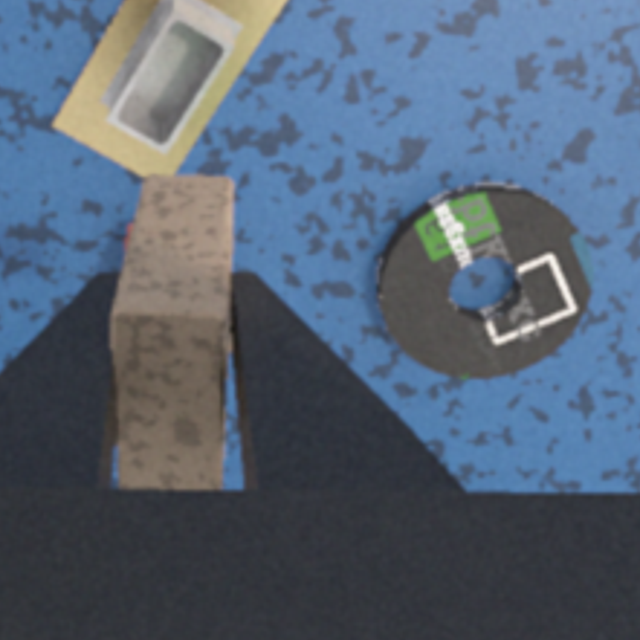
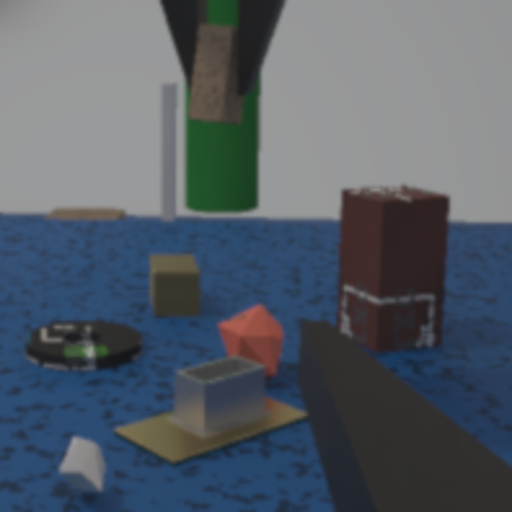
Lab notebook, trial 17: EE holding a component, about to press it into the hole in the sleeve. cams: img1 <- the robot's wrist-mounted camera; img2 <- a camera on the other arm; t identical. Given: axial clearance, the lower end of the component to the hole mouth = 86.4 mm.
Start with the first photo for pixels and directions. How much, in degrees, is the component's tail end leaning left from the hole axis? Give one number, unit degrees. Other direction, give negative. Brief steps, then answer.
Leading end at (188, 257)
30 mm back along its center line: (169, 405)
If it were straight, that would be at (192, 380)
The difference has a component of 23.1 px left
At about 9.43 px/mm, that's 23.1 / 9.43 = 2.4 mm
Its tail end leans asin(2.4 / 30) = 5° that way, so its leading end points right
Final answer: +5

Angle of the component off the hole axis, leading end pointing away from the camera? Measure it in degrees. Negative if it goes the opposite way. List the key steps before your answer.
If it were straight, the component would be seen about 26° from end-on
It's seen about 32° from end-on
Its tail end leans 32 - 26 = 6° farther from the camera, so its leading end points closer to the camera
Final answer: -6

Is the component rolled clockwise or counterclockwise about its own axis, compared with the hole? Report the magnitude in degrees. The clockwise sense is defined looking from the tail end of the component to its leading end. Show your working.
Across its leading end, its midline runs from (145, 255) to (232, 259)
Matched to the hole, that would run from (151, 236) to (225, 277)
So it's rolled about 31° counterclockwise
Final answer: Counterclockwise, 31°

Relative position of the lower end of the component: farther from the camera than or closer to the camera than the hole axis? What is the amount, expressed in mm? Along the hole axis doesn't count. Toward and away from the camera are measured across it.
Farther, 0.2 mm

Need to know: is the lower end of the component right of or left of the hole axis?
Right

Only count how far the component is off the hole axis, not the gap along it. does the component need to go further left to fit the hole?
yes

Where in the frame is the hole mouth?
(169, 84)

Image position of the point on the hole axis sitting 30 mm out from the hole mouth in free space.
(168, 126)

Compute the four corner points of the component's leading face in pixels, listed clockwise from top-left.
(143, 172), (234, 175), (230, 335), (147, 331)

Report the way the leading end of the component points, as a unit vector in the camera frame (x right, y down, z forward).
[0.11, -0.45, 0.88]

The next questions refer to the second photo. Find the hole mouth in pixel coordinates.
(220, 369)

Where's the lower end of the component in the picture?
(214, 122)

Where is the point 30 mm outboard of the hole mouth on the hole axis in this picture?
(221, 286)

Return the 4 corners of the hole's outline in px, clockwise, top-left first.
(180, 371), (235, 356), (260, 366), (205, 382)

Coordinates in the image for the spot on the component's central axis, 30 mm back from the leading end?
(225, 31)

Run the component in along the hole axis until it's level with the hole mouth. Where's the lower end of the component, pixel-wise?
(212, 367)

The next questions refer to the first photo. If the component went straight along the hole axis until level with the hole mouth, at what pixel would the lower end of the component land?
(183, 84)

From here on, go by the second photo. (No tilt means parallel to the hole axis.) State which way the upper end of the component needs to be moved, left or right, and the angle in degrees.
Left, 6 degrees
